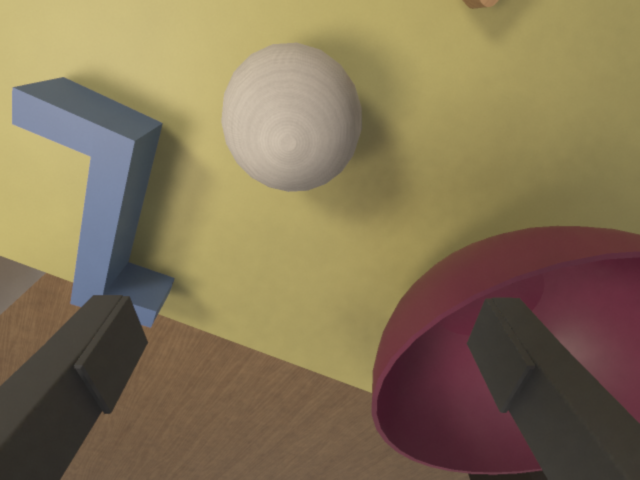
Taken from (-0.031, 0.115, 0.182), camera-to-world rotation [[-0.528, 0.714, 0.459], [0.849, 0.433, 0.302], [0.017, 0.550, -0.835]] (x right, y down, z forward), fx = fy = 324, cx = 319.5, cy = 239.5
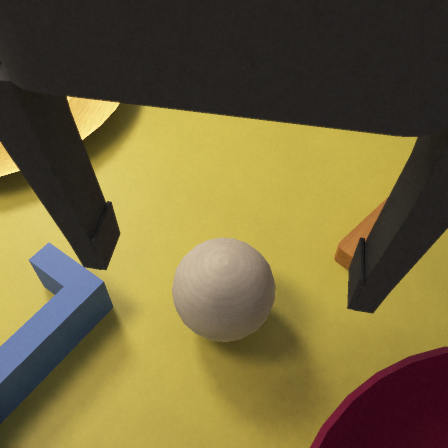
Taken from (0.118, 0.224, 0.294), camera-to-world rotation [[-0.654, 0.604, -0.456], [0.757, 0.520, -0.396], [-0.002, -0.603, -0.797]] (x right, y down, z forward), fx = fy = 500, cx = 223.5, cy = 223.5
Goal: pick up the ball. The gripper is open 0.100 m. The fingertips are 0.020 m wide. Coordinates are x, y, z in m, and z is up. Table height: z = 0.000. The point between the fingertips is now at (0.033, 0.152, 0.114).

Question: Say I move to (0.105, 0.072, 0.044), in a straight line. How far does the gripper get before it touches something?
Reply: All the way
